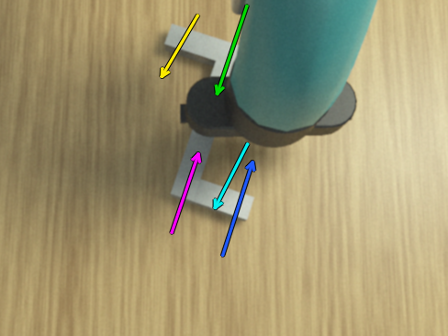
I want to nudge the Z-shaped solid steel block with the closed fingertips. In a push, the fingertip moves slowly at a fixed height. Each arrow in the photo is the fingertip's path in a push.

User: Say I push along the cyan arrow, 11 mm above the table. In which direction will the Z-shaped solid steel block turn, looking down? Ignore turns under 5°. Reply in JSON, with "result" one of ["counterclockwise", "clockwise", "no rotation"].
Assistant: {"result": "clockwise"}
